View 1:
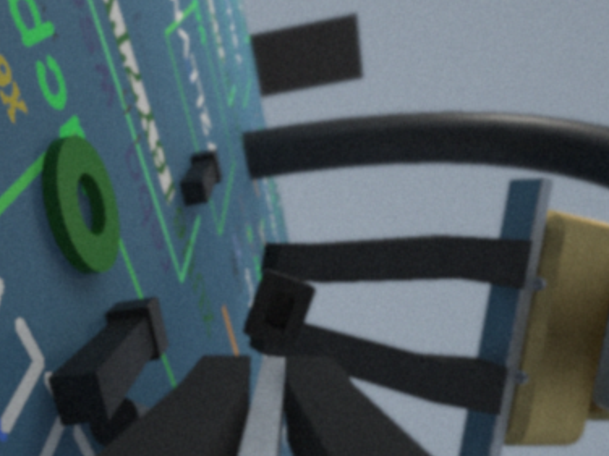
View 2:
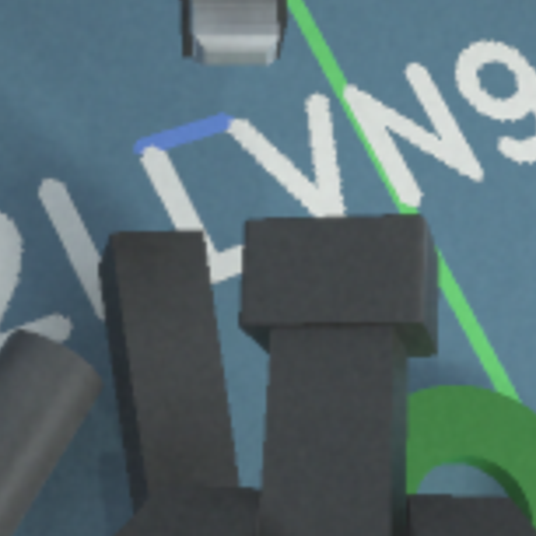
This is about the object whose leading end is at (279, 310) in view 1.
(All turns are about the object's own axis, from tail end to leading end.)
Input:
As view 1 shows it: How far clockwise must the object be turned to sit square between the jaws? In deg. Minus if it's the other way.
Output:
-10.7
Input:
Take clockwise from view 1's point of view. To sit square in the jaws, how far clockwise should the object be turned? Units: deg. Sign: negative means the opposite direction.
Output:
-10.7
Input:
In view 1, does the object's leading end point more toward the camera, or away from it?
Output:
Toward
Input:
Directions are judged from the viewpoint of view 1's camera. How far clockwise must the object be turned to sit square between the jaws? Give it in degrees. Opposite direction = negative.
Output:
-10.7
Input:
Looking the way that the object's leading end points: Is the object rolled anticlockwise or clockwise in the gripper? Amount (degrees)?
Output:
Anticlockwise, 10.7°
